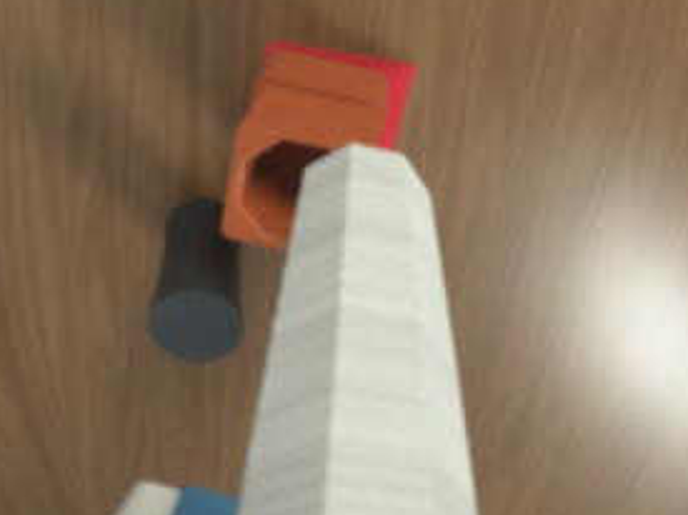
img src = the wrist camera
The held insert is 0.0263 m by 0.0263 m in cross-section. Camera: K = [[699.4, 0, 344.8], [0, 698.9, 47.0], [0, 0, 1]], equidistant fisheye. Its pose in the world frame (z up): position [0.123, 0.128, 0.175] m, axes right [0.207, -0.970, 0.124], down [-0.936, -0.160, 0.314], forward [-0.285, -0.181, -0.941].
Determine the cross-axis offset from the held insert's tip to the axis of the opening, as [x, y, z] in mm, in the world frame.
[-16.5, 14.6, -3.0]
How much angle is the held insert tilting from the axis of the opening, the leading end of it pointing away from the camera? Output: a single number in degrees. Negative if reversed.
1
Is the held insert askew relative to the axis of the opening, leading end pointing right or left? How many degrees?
Left, 2 degrees
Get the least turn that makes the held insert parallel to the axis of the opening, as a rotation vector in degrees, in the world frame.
[-2, -1, 0]
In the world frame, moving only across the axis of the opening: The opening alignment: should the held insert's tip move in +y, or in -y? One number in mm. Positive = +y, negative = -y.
14.6
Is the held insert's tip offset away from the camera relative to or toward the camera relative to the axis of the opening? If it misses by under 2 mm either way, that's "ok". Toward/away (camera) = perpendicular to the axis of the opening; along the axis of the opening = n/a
Toward
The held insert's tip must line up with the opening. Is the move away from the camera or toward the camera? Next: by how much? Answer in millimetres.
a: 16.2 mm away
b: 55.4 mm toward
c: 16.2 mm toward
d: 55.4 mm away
a
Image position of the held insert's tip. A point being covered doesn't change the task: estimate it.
(362, 201)
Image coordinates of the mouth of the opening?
(296, 195)
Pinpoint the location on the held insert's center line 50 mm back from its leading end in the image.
(357, 357)
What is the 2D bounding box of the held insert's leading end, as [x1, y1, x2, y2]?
[302, 147, 422, 251]
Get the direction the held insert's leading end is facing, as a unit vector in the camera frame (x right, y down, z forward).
[0.03, -0.27, 0.96]
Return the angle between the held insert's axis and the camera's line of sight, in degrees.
28 degrees
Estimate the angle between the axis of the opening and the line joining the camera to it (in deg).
29 degrees
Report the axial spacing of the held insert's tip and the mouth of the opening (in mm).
25.8 mm
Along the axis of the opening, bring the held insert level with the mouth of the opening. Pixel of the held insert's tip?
(367, 151)
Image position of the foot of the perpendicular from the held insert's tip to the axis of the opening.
(280, 249)
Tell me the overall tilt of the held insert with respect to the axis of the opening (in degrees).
2 degrees
